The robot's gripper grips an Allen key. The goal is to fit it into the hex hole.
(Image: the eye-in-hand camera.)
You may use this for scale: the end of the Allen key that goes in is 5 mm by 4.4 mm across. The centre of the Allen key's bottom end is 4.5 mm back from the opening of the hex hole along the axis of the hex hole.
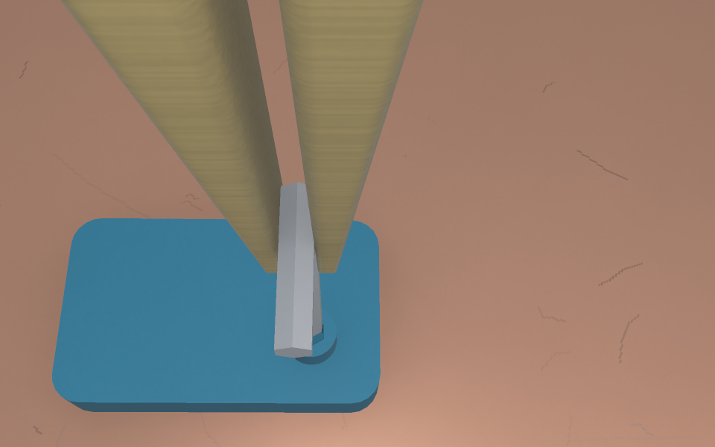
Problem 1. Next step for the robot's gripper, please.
It's lined up and straight, so slide it straight in.
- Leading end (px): [310, 325]
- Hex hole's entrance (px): [310, 331]
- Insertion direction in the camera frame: [-0.02, 0.39, 0.92]
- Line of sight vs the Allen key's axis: 16°
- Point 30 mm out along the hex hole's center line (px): [305, 279]
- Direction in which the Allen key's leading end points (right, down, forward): [-0.02, 0.39, 0.92]
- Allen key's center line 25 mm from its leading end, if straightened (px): [305, 281]
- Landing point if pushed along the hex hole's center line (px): [310, 332]
